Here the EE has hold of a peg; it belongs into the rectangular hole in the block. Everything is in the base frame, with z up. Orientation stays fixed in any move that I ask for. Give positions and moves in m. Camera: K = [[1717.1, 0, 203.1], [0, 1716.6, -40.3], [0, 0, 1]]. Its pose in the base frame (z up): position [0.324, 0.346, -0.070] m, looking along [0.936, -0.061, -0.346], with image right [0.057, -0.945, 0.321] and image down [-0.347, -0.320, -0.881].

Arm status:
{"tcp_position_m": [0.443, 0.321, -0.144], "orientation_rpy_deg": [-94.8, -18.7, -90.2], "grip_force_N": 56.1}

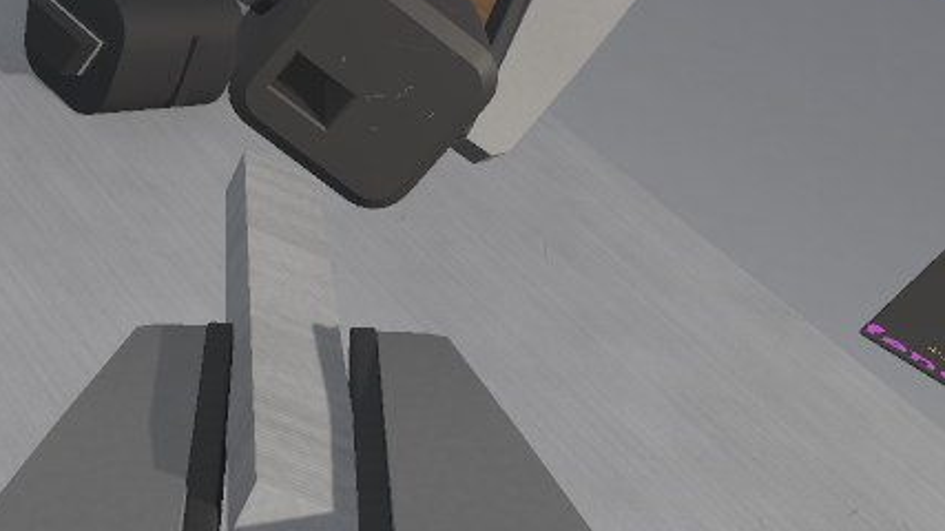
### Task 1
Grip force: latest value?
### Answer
56.1 N
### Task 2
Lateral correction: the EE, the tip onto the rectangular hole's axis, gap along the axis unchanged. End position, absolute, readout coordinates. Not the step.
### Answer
[0.443, 0.318, -0.141]
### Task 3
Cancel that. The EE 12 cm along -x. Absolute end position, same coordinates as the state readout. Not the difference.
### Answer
[0.323, 0.321, -0.144]
